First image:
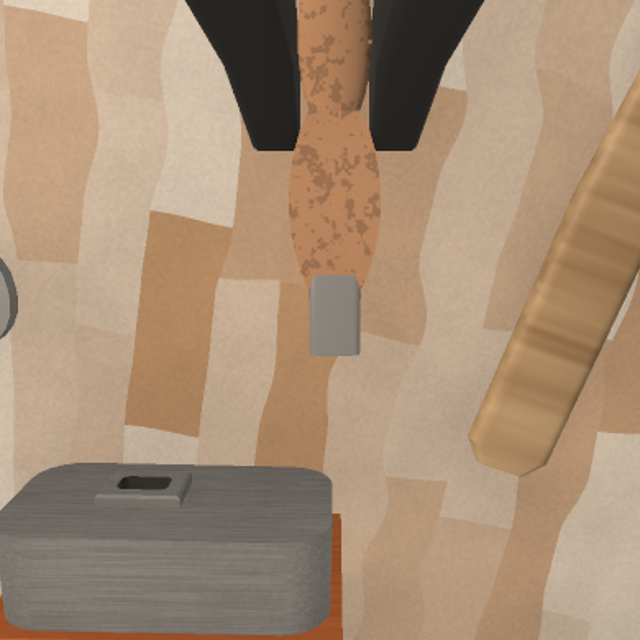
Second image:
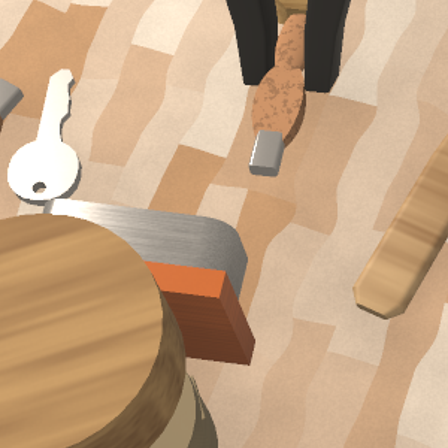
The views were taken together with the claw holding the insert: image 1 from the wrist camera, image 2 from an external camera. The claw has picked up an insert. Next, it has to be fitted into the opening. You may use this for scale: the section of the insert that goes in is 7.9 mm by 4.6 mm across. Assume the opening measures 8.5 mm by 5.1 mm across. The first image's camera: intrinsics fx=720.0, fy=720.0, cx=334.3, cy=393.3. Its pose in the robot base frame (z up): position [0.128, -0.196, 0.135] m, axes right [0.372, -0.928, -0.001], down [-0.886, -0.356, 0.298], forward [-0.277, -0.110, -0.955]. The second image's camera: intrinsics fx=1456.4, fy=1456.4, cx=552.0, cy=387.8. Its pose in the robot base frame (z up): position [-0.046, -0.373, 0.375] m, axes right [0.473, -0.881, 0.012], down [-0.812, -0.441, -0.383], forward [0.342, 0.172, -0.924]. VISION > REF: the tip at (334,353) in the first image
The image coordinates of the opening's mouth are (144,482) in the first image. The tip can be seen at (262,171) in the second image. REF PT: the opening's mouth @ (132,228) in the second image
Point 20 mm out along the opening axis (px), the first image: (137,366)
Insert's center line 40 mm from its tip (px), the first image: (334,83)
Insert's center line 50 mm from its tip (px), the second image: (297,34)
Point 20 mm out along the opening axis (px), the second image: (150,164)
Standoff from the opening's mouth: 23 mm
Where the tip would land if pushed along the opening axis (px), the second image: (245,243)
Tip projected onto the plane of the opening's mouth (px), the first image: (331,485)
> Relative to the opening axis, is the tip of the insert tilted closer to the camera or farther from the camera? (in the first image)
Closer
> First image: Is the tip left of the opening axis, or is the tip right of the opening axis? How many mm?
Right, 31 mm
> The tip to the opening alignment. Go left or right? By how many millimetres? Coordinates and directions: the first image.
Left, 31 mm
